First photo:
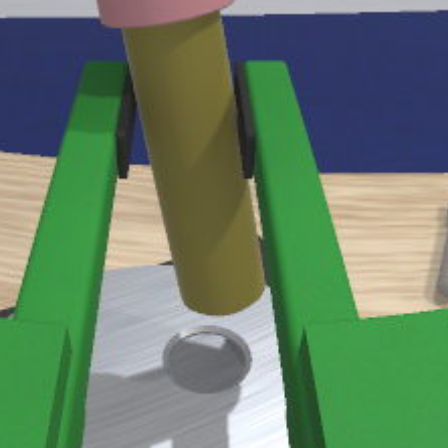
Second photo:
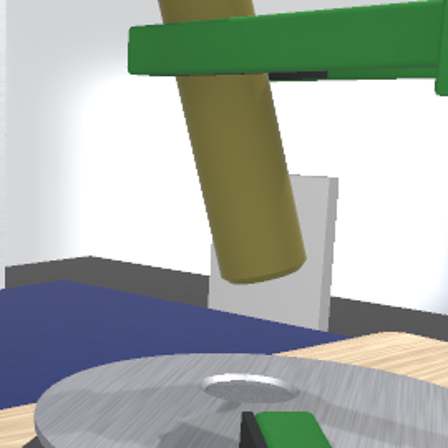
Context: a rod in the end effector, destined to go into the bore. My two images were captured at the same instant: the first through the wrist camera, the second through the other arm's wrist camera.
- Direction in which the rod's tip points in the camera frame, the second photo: [0.25, 0.96, 0.16]
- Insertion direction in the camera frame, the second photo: [-0.02, 0.98, 0.20]

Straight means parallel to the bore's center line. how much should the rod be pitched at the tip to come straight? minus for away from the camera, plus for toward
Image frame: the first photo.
-11°

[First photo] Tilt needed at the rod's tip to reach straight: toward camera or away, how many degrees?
Away, 11°
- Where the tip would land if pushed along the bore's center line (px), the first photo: [220, 358]

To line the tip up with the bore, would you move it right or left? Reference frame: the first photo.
Left

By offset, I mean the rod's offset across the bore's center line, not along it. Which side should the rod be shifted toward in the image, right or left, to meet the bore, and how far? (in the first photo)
Left, 4 mm
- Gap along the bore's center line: 31 mm
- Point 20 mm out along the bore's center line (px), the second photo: [253, 316]
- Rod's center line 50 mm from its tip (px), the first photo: [192, 132]
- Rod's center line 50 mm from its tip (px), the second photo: [224, 90]
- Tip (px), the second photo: [264, 274]
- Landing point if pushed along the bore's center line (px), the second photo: [257, 385]
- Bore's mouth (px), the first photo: [206, 358]
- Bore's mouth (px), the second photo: [248, 388]
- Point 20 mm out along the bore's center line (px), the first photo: [208, 319]
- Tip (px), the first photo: [224, 294]
